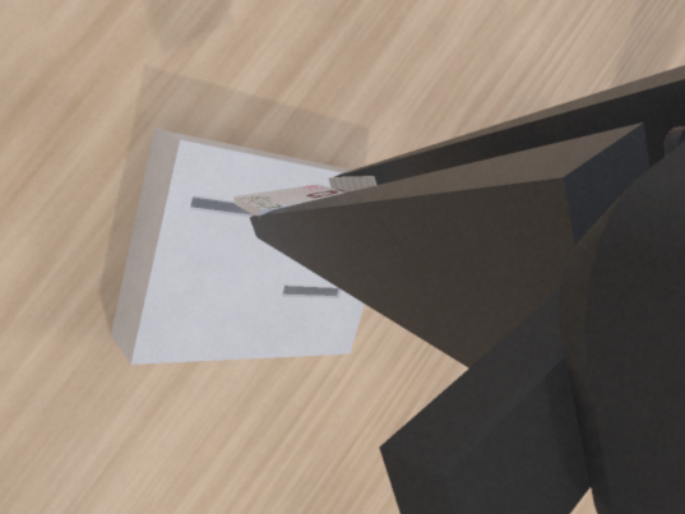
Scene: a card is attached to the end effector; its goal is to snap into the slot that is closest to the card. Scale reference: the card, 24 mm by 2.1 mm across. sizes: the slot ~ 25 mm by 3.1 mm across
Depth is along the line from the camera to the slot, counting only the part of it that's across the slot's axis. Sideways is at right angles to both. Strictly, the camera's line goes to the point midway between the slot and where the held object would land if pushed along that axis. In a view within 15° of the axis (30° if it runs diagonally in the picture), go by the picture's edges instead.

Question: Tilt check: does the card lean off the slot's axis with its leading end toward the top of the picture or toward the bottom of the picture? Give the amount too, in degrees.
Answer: Down, 1°

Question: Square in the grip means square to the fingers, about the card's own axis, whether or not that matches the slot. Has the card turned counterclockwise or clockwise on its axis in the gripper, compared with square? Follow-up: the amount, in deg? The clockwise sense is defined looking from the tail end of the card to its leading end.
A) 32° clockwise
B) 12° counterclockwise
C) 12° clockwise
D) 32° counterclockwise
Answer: C

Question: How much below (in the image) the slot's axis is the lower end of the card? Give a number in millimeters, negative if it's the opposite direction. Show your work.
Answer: Leading end at [276, 193], slot at [229, 207]
Gap along the axis ≈ 22.4 mm
Pushed straight in, it lands at [238, 175]
Its miss has a component of 32.6 px toward the top of the picture
Scale that way ≈ 3.22 px/mm
Offset = 32.6 / 3.22 = 10.1 mm
So: -10.1

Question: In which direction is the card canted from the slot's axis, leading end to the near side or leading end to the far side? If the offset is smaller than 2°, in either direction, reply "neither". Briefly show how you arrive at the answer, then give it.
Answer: If it were straight, the card would be seen about 35° from end-on
It's seen about 15° from end-on
Its tail end leans 35 - 15 = 20° to the near side, so its leading end points to the far side
So: Far side

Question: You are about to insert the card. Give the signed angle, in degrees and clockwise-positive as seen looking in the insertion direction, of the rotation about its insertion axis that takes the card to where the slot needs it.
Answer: +19°
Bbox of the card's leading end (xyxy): [233, 184, 317, 204]
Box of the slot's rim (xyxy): [191, 197, 263, 216]
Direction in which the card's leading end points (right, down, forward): [-0.32, -0.14, 0.94]
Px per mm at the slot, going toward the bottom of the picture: 3.2
